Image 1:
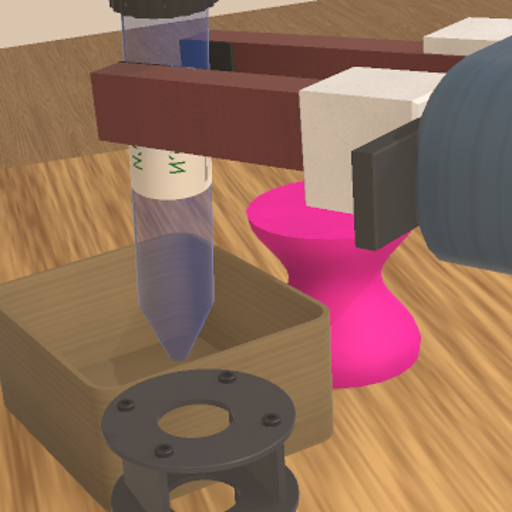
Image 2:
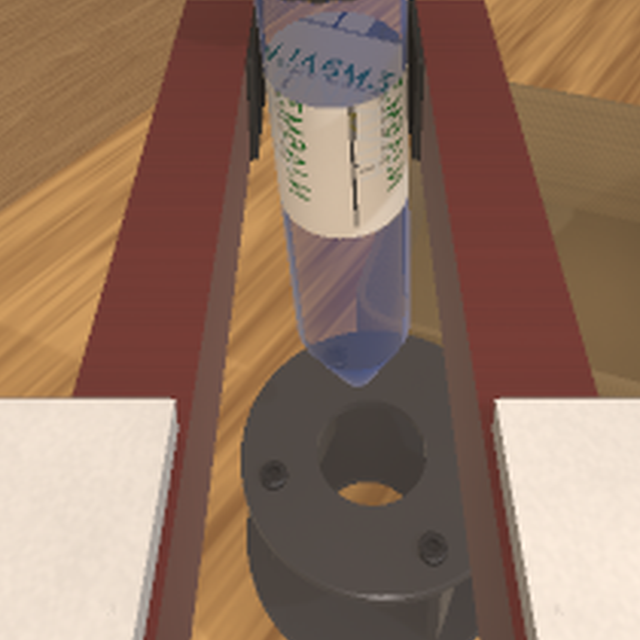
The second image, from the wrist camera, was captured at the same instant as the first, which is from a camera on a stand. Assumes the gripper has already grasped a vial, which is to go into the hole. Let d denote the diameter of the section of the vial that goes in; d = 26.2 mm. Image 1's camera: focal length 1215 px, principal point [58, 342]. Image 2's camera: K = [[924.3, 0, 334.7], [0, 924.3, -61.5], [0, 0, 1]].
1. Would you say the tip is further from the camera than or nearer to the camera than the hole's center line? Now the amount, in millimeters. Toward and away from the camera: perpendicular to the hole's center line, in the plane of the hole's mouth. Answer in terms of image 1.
Nearer, 1.3 mm
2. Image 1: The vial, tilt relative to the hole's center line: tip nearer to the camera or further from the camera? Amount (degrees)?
Further, 7 degrees
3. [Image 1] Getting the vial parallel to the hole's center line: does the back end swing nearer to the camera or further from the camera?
Further
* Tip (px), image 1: [178, 356]
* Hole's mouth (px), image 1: [195, 417]
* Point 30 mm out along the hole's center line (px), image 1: [189, 345]
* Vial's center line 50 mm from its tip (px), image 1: [173, 232]
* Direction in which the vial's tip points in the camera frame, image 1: [0.09, 0.83, 0.54]
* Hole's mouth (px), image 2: [371, 449]
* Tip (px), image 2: [357, 374]
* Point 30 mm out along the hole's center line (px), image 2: [373, 372]
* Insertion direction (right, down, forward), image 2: [0.00, 0.88, 0.47]
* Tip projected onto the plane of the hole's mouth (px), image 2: [356, 442]
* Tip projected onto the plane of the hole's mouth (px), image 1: [184, 420]
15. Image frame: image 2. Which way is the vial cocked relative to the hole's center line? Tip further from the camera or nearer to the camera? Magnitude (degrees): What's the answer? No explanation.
Further, 7 degrees
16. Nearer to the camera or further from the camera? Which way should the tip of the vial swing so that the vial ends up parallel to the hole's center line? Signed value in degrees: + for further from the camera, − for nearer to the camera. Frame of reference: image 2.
-7
